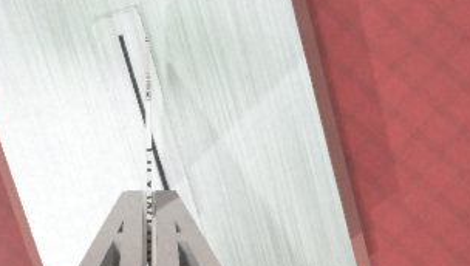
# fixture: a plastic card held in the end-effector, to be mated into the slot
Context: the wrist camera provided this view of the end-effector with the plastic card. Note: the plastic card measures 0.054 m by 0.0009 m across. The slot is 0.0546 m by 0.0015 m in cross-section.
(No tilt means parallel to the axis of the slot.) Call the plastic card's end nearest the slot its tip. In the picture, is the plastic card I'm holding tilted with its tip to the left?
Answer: No

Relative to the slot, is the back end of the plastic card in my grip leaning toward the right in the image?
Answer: No

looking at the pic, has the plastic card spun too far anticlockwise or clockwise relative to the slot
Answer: clockwise

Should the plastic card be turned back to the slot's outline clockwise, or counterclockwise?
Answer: counterclockwise

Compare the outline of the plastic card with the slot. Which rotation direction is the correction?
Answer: Counterclockwise
